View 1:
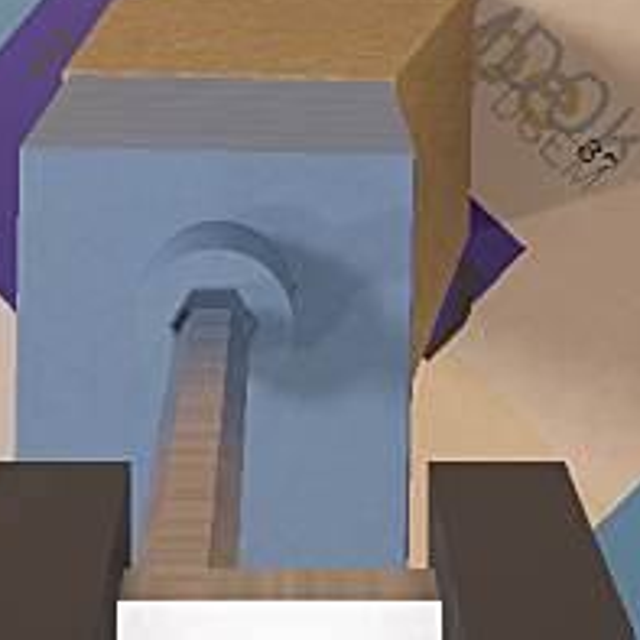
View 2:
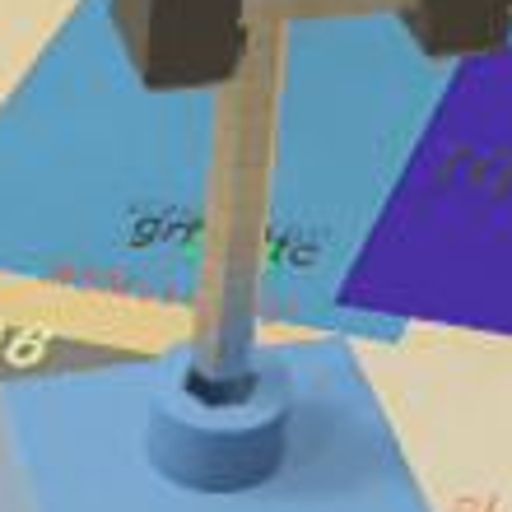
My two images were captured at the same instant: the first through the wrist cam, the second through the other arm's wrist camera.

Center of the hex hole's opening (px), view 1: [214, 328]
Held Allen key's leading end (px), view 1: [212, 339]
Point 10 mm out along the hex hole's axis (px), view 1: [208, 389]
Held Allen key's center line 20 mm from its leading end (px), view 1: [195, 481]
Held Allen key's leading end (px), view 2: [221, 363]
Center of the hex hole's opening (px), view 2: [220, 381]
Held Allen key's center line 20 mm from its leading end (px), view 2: [241, 153]
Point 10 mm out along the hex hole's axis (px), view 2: [230, 279]
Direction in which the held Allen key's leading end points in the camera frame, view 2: [-0.10, 0.89, 0.44]
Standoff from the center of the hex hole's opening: 1.8 mm
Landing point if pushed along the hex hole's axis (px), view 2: [219, 382]
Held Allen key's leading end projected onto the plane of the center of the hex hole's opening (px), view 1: [213, 328]
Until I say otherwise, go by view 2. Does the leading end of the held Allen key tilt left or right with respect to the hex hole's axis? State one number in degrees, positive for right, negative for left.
0
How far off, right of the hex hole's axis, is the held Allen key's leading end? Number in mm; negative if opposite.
-0.1
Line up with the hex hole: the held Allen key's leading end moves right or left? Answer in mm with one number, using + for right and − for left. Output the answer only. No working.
+0.1
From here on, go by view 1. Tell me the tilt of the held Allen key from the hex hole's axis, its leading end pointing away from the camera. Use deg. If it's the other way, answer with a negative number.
0
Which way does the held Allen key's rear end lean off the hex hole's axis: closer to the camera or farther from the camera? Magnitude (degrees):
0°
